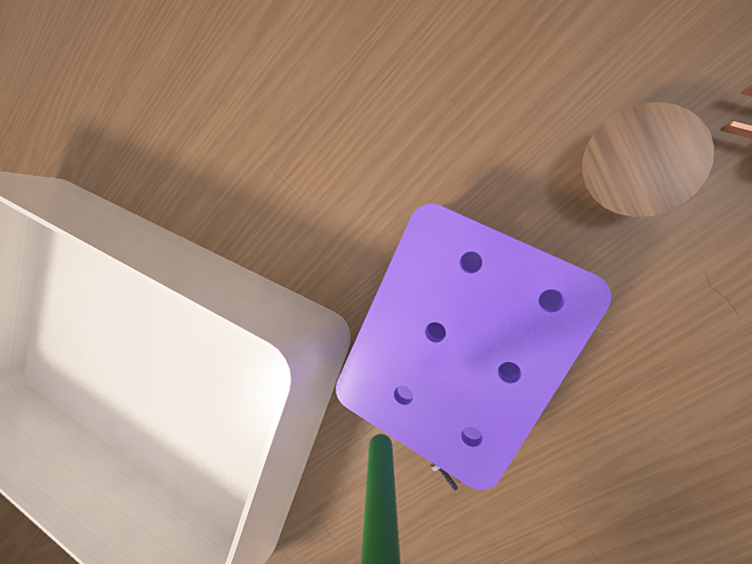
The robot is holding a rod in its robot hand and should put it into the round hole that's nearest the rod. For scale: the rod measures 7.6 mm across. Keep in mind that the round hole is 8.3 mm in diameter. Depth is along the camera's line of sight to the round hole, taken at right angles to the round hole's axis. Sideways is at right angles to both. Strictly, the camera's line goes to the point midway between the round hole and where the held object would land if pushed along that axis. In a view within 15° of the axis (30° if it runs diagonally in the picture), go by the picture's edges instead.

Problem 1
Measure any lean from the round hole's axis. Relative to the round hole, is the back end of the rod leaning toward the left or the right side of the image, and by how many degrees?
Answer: Toward the right side, 13.2 degrees

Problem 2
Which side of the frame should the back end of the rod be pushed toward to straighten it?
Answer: Left

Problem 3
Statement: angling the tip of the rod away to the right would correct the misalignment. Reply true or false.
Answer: true

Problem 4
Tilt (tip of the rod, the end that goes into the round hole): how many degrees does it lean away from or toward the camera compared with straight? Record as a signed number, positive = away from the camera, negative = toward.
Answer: 14.9°

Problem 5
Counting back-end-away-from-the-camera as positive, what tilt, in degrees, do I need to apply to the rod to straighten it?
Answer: 14.9 degrees

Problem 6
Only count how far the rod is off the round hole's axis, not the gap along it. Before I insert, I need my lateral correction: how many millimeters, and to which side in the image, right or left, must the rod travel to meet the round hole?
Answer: 2 mm, left
